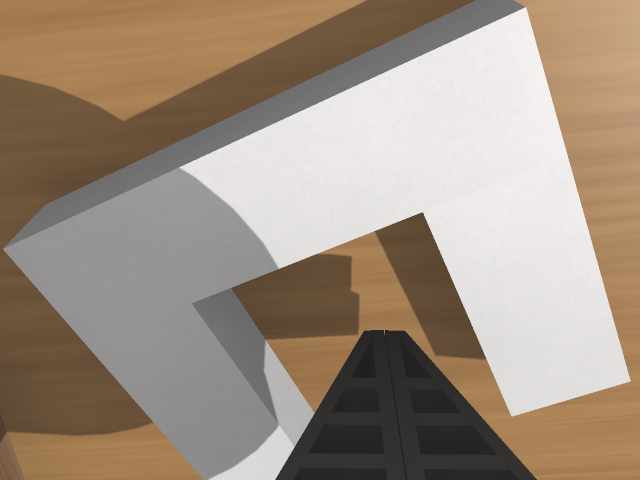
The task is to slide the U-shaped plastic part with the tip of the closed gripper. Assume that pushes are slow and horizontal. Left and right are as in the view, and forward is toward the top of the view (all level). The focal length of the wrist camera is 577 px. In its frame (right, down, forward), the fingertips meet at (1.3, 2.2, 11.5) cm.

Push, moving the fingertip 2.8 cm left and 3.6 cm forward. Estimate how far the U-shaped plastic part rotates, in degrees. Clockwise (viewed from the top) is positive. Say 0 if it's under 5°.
0

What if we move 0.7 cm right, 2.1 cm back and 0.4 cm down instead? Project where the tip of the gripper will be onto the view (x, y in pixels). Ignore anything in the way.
(408, 410)

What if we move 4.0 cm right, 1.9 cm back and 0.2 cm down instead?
(561, 416)
